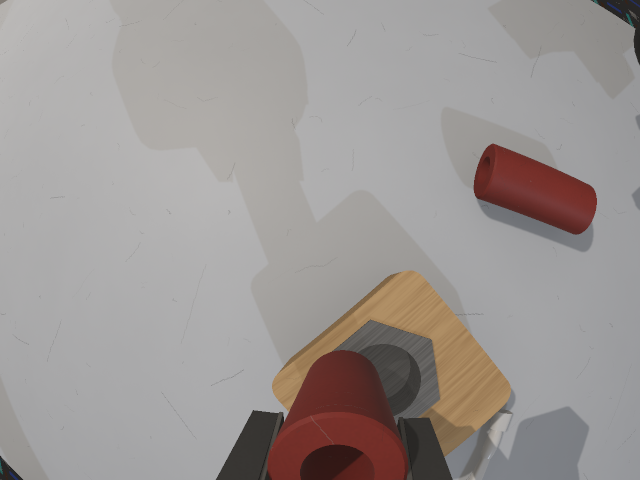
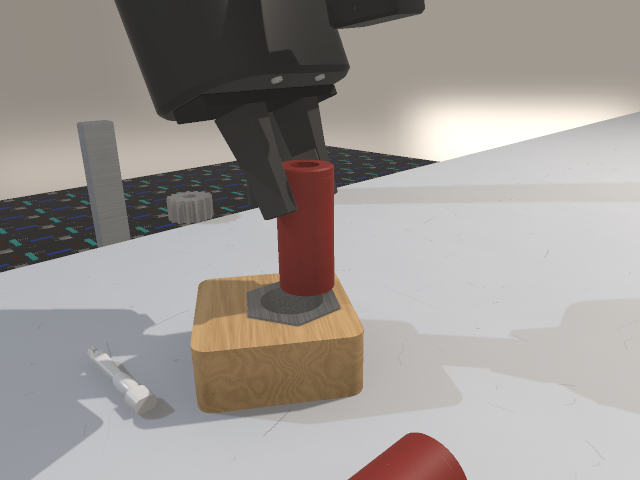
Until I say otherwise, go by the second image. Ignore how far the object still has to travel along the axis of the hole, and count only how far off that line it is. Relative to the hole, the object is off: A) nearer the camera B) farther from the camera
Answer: B

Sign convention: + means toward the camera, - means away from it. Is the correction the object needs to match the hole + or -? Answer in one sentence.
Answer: The correction is +.

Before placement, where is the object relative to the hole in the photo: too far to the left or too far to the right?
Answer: It's too far to the right.

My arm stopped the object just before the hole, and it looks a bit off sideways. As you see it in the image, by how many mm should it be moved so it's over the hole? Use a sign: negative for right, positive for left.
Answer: +7.9 mm
